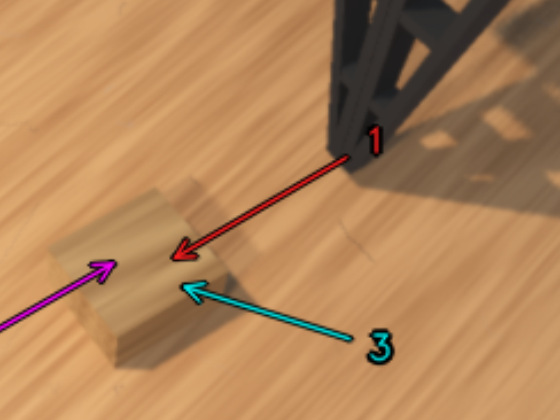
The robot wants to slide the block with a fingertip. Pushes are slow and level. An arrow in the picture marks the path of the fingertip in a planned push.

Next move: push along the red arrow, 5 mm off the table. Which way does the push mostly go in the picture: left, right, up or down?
left

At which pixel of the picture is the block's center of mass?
[135, 276]

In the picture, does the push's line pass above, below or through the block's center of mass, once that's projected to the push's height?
Through it

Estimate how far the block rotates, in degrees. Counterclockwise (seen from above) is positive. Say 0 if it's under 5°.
0
